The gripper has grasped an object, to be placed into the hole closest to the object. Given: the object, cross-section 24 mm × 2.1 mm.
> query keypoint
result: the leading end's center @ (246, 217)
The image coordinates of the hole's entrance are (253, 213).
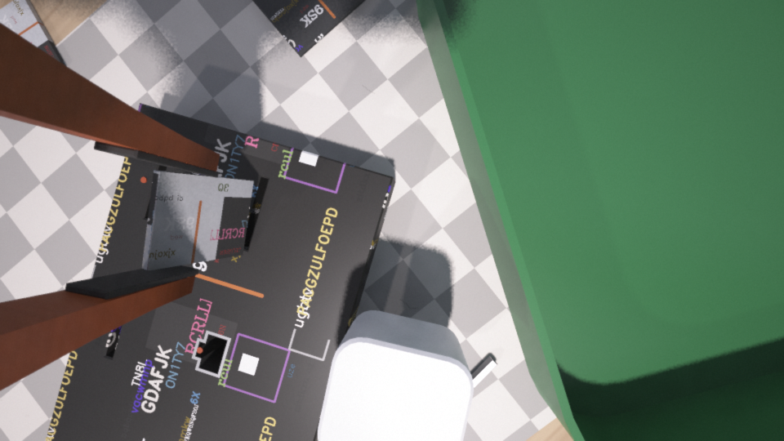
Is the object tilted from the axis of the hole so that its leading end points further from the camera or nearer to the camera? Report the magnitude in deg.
16 degrees nearer
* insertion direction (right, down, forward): [0.06, -0.01, 1.00]
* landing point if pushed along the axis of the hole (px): (251, 217)
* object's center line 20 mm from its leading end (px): (193, 219)
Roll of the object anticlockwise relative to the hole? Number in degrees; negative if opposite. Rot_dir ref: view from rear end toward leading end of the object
5
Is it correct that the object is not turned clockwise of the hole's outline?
Yes
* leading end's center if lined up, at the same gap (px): (248, 213)
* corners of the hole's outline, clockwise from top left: (260, 176), (267, 178), (247, 250), (239, 247)
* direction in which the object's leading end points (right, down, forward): [0.33, -0.03, 0.94]
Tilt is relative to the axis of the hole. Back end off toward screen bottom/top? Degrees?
Toward screen bottom, 2°
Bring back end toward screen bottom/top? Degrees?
Toward screen top, 2°
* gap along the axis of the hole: 3.8 mm
